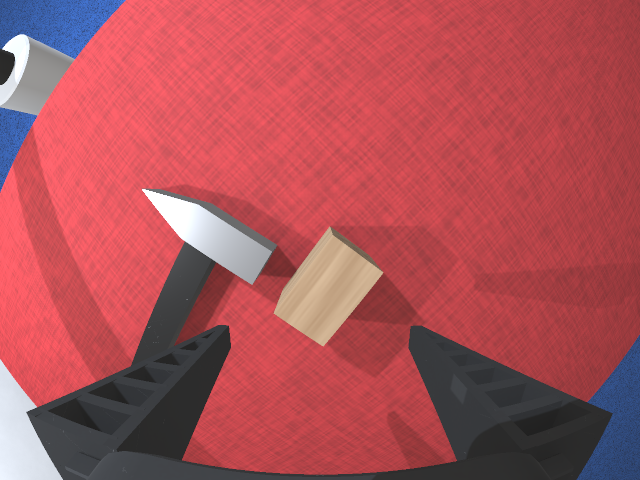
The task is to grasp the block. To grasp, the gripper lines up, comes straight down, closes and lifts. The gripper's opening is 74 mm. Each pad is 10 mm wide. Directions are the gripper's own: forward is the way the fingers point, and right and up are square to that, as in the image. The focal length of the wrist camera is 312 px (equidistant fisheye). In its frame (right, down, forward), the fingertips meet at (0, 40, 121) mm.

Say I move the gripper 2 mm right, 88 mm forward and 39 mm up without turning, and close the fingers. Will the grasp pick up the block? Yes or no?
No

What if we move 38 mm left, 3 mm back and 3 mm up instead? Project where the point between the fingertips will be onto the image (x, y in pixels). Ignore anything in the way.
(224, 333)

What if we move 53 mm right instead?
(444, 334)

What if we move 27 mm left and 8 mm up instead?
(252, 320)

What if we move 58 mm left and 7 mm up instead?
(182, 317)

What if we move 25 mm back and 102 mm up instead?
(319, 49)

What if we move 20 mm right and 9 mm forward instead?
(365, 330)

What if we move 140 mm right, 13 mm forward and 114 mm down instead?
(519, 456)
